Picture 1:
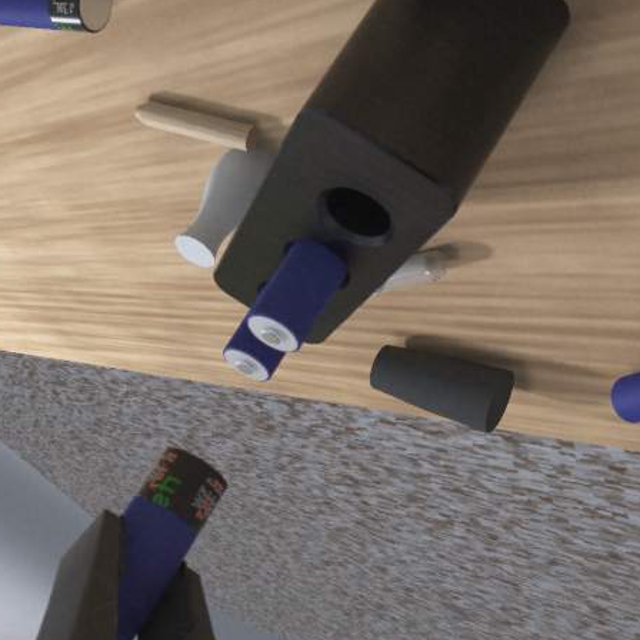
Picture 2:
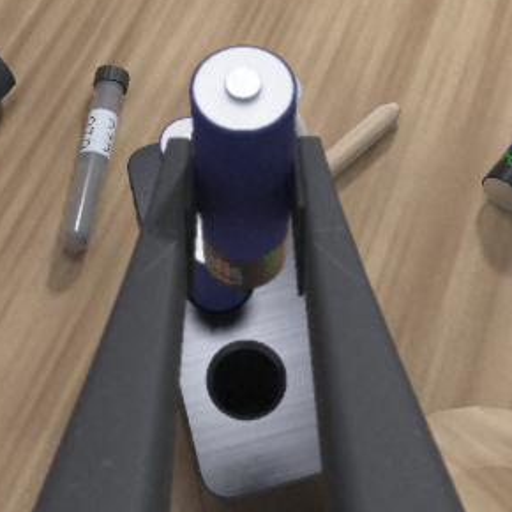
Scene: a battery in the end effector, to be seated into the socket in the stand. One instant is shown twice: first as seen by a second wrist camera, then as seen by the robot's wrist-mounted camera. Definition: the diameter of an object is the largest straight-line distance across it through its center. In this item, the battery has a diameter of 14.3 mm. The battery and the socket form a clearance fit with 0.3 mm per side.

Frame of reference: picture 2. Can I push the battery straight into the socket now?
Yes. It's lined up and straight, so guide it straight in.
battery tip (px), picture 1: (196, 466)
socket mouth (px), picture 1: (354, 217)
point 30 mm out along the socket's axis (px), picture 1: (284, 328)
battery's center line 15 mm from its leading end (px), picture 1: (156, 531)
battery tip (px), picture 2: (245, 250)
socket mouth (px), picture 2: (246, 379)
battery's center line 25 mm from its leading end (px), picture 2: (244, 179)
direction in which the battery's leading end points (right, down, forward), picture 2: [0.02, 0.60, 0.80]
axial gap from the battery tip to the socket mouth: 64.2 mm
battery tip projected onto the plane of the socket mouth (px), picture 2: (246, 379)
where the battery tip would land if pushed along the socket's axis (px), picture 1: (354, 217)
